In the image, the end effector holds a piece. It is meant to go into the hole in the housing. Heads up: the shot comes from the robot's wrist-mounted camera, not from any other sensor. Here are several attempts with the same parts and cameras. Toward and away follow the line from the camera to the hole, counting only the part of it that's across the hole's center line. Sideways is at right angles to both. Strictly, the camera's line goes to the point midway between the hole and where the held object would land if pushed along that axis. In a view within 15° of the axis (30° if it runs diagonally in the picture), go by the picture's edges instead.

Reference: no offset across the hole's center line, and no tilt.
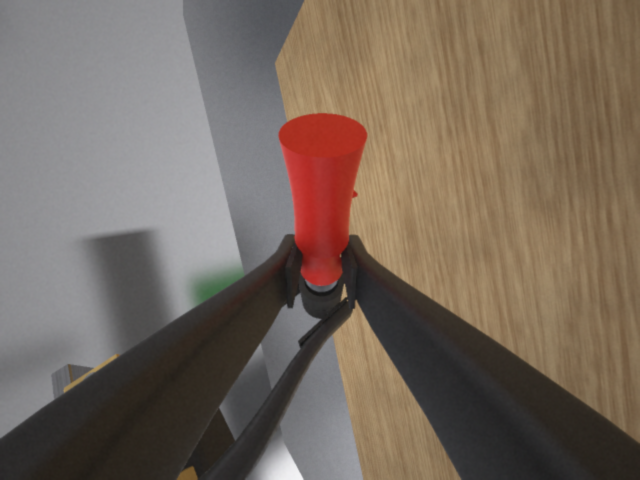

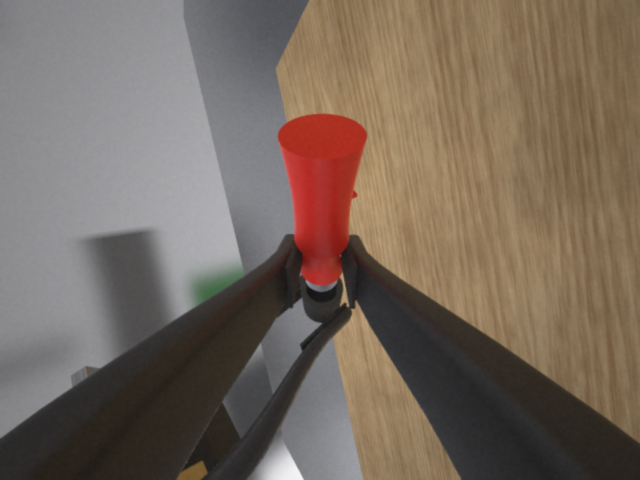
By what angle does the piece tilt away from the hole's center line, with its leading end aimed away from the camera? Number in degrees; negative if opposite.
0
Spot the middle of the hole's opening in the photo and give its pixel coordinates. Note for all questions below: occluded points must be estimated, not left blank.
[321, 286]
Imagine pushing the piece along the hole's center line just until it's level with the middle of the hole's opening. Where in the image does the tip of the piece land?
[321, 286]

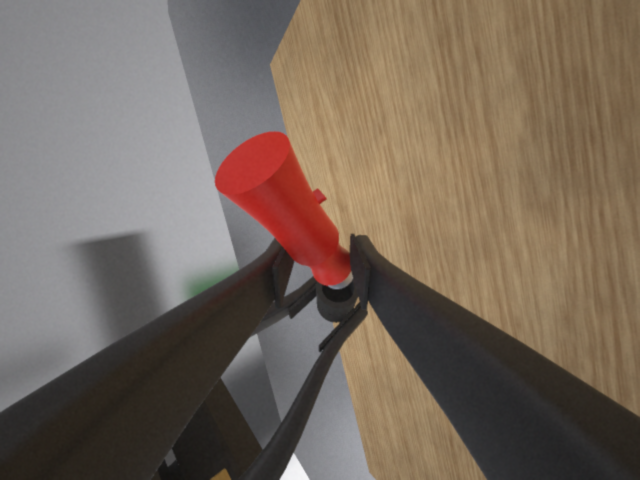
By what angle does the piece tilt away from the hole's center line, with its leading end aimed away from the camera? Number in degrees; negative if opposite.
9
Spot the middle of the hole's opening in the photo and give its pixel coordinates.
[337, 286]
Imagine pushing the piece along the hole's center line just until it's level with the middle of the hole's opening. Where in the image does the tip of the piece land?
[337, 282]

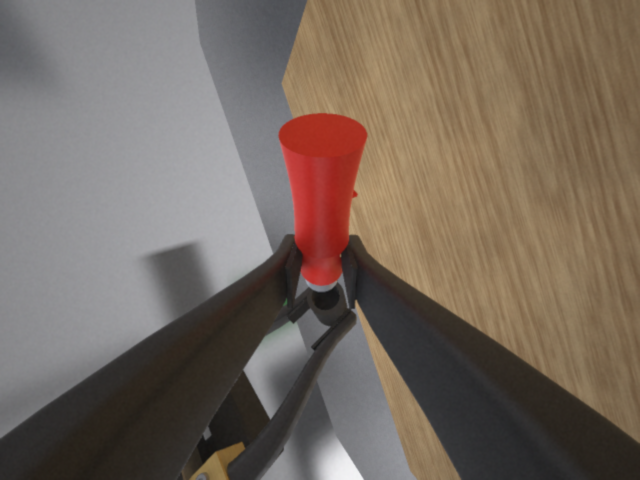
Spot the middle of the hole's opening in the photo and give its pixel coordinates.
[325, 295]
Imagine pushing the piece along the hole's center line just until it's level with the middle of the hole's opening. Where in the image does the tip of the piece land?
[330, 298]

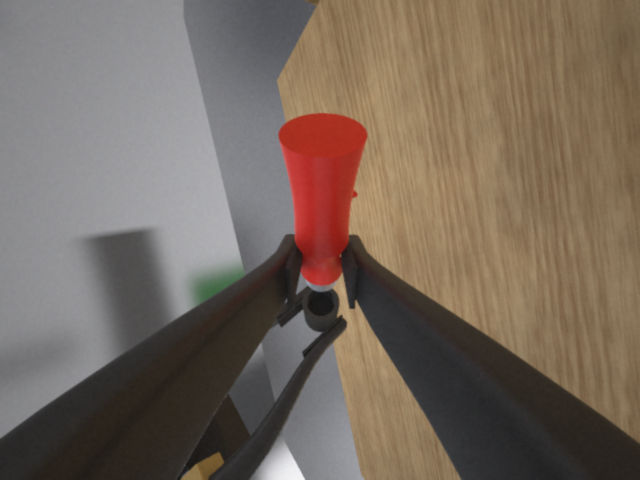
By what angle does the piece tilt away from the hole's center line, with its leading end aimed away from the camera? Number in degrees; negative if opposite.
0
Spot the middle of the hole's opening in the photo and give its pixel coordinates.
[320, 301]
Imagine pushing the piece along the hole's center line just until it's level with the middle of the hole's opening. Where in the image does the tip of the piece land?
[321, 301]

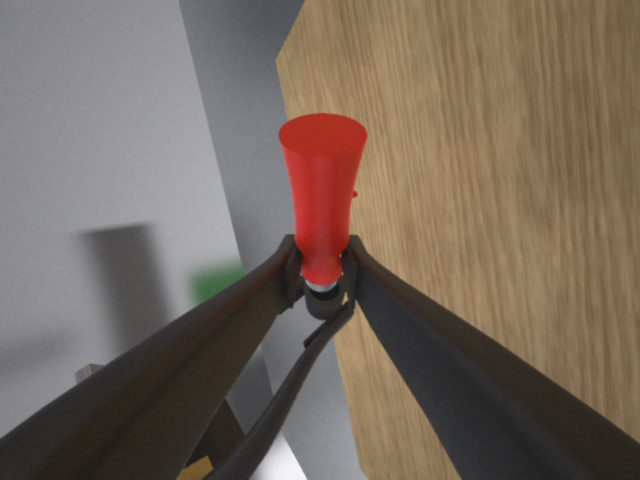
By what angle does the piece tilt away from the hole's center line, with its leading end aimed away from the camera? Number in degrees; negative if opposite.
-1
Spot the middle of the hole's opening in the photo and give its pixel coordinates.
[324, 285]
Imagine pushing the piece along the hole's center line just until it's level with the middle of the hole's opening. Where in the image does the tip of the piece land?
[321, 286]

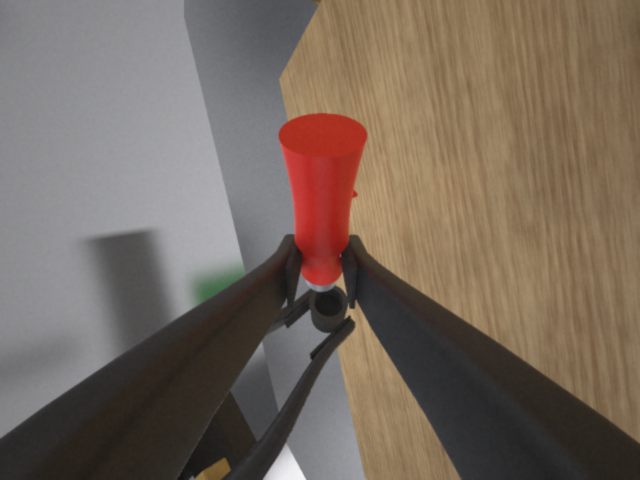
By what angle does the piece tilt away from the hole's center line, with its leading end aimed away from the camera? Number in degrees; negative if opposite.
0
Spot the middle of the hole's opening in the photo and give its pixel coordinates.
[328, 301]
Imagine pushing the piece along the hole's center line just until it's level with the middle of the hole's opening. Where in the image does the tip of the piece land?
[321, 299]

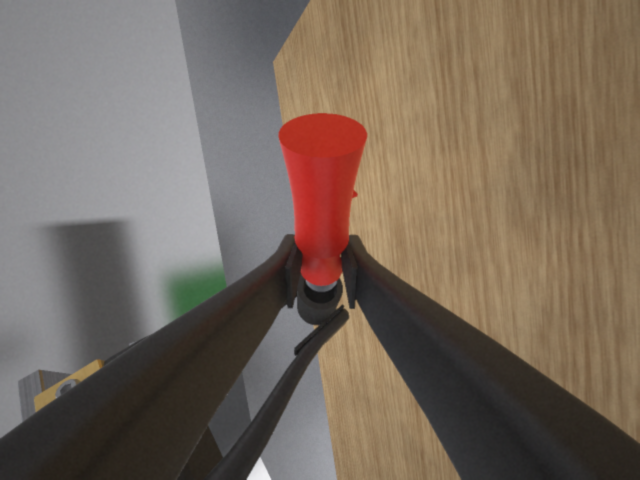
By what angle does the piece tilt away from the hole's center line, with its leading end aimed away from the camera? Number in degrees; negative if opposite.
2
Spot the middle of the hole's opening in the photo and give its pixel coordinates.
[320, 286]
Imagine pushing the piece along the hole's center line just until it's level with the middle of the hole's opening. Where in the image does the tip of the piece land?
[320, 281]
